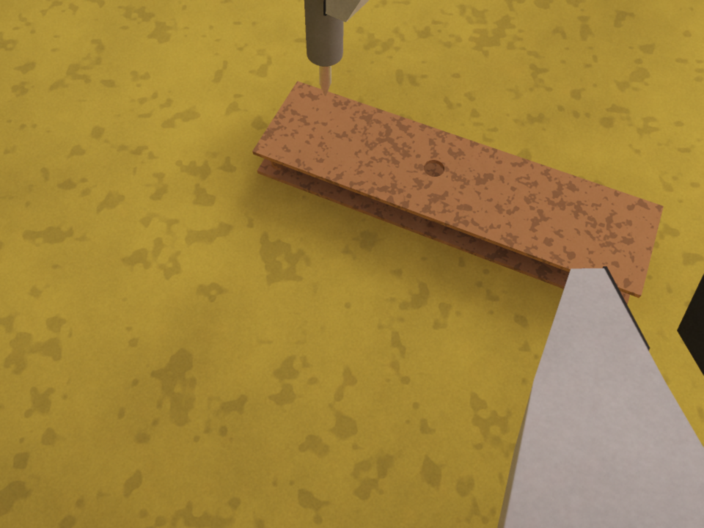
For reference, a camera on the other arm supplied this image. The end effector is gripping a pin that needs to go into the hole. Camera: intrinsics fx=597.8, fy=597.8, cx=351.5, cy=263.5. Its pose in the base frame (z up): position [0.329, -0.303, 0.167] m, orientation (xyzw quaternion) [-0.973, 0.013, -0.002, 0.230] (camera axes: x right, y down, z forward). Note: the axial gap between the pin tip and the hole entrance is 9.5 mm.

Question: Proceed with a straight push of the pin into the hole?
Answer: Not yet. Swing the pin's upper end 2 degrees toward the viewer, pivoting on its bottom. Move the pin 35.7 mm to the right and 18.8 mm toward the viewer. Then guide it straight in.

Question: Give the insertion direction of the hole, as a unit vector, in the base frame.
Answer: [0.00, 0.00, -1.00]

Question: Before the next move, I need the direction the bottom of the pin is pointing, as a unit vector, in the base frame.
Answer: [-0.03, -0.03, -1.00]

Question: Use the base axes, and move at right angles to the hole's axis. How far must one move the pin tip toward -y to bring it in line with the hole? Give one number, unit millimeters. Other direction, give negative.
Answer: 22.1

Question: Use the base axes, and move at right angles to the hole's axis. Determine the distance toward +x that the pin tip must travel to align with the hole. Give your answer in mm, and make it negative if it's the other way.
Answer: 33.7
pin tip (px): (325, 95)
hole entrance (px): (434, 168)
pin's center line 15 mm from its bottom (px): (324, 58)
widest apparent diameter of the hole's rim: 21 px
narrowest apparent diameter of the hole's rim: 17 px
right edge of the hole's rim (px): (444, 168)
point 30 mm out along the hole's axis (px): (447, 102)
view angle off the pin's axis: 44 degrees
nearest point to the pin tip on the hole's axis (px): (437, 149)
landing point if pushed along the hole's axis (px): (326, 115)
